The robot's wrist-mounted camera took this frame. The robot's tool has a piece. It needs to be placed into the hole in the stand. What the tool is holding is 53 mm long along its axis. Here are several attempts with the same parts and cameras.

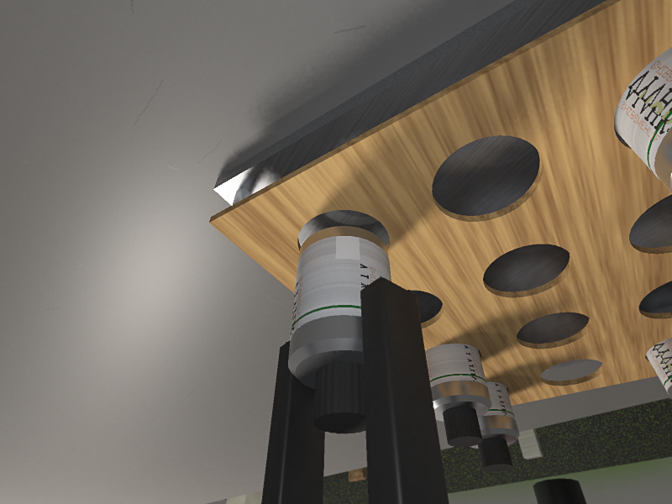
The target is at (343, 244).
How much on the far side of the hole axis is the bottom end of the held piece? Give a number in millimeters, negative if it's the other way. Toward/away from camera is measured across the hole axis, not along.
0.0
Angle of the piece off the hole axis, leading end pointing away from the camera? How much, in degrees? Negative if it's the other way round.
0
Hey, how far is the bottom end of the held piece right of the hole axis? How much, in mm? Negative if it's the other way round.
0.0
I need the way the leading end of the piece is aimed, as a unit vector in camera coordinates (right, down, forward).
[0.00, -0.73, 0.68]
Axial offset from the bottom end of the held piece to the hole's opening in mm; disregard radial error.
4.0 mm

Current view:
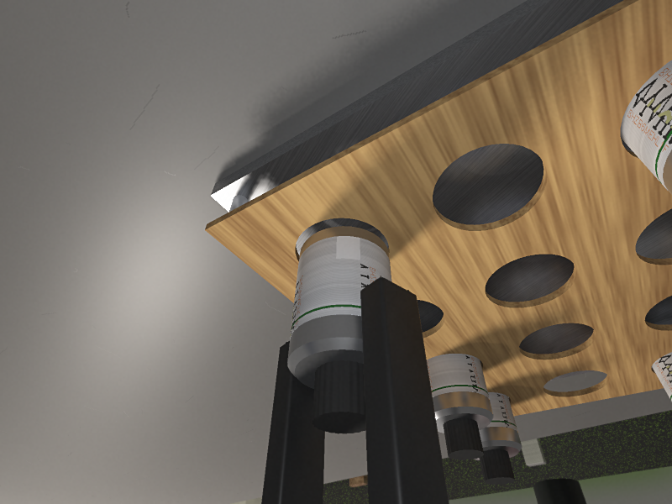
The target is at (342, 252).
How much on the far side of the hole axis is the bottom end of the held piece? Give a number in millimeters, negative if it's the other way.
0.3
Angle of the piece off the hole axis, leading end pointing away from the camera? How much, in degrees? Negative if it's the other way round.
0
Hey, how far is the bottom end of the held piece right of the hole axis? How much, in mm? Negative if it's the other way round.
0.7
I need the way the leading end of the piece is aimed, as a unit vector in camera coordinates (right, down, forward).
[0.01, -0.73, 0.69]
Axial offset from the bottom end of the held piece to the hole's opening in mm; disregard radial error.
0.2 mm

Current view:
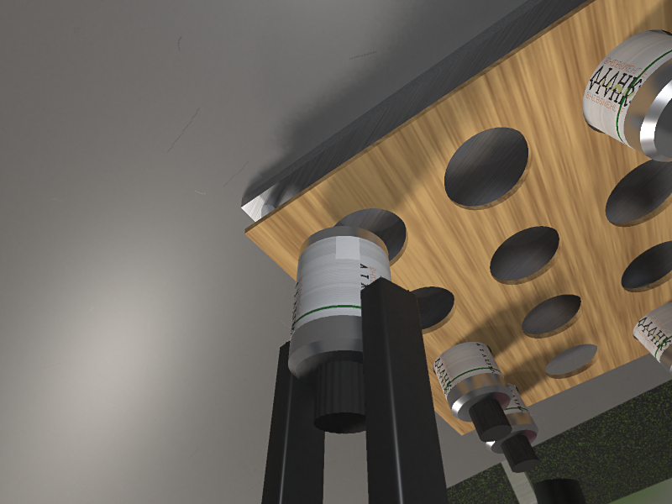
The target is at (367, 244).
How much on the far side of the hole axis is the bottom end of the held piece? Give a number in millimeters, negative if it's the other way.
-9.0
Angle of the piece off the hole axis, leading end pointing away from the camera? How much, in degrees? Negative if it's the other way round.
-7
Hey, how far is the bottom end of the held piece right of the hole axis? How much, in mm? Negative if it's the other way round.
-8.6
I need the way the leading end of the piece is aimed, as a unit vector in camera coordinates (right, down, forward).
[0.00, -0.73, 0.68]
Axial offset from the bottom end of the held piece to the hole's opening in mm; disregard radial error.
12.1 mm

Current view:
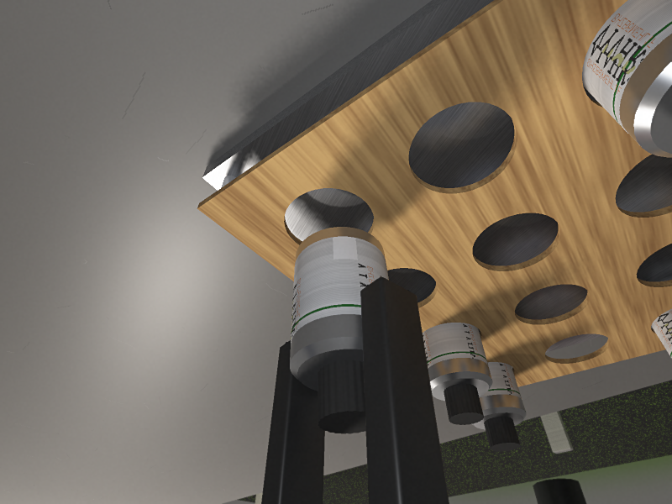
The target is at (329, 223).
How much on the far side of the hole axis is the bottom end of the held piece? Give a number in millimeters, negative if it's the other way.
3.3
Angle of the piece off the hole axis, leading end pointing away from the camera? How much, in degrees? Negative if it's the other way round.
1
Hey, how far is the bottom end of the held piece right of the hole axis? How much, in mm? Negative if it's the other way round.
3.5
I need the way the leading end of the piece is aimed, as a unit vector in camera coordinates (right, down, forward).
[-0.04, -0.72, 0.69]
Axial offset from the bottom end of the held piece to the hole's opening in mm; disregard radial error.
10.9 mm

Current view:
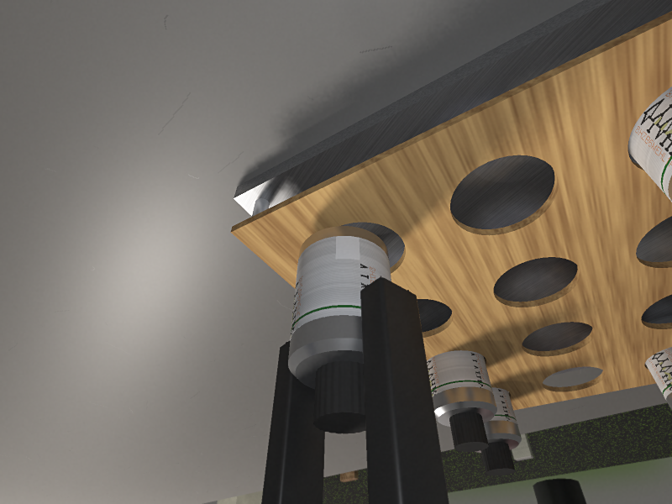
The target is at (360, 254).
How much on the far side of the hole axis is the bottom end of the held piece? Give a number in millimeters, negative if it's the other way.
-5.0
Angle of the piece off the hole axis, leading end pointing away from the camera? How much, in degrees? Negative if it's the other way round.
0
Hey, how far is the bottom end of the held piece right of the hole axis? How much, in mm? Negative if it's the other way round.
-5.6
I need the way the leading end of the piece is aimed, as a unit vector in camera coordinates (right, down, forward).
[0.00, -0.73, 0.68]
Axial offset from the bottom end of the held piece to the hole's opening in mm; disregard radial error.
3.7 mm

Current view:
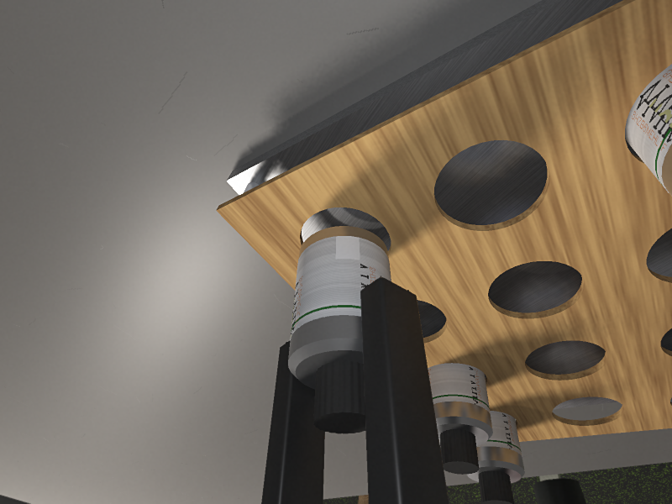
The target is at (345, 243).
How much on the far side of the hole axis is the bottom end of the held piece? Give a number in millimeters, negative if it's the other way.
0.1
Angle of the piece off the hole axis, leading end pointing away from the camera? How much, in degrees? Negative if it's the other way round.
-3
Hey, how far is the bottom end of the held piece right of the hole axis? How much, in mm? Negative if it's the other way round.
0.1
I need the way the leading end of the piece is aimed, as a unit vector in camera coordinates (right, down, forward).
[0.00, -0.73, 0.68]
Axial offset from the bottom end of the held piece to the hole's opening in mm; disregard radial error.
4.4 mm

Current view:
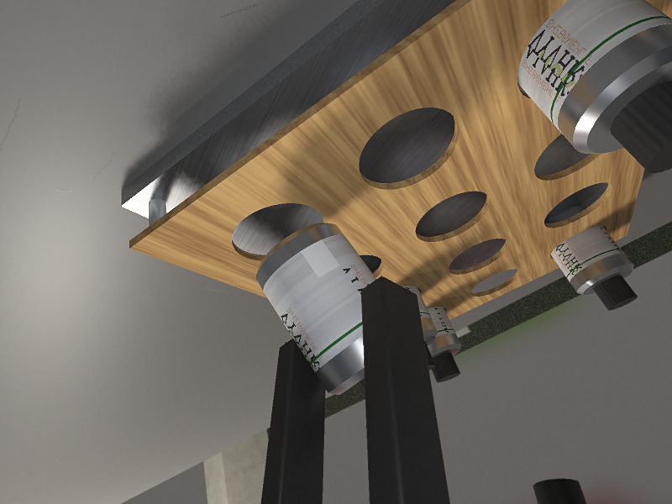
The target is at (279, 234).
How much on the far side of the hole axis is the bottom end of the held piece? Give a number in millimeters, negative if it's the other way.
-5.4
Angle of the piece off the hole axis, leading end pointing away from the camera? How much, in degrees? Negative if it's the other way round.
-13
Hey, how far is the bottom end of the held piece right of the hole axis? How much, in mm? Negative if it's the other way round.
3.2
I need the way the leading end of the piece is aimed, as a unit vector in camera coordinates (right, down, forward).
[-0.57, -0.78, 0.26]
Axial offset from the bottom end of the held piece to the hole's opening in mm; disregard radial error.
10.3 mm

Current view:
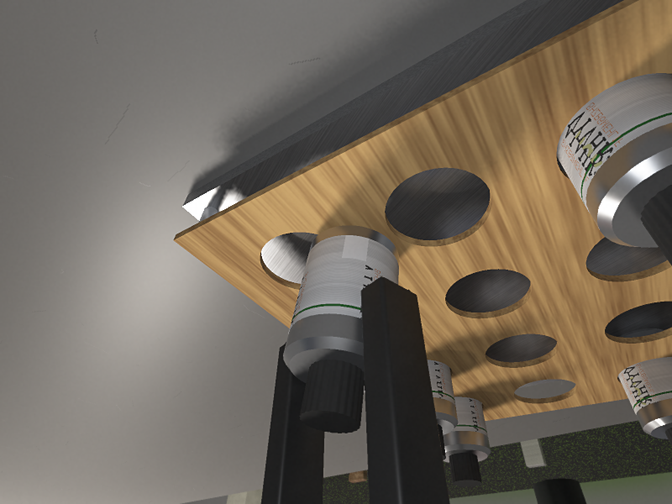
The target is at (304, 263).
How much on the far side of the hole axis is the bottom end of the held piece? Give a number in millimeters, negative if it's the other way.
-8.8
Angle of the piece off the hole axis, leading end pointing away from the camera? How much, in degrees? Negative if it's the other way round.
-1
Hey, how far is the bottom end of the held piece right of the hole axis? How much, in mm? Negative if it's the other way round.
16.0
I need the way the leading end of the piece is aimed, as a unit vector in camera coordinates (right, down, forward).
[0.13, -0.73, 0.67]
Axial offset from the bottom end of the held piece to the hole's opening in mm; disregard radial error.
1.3 mm
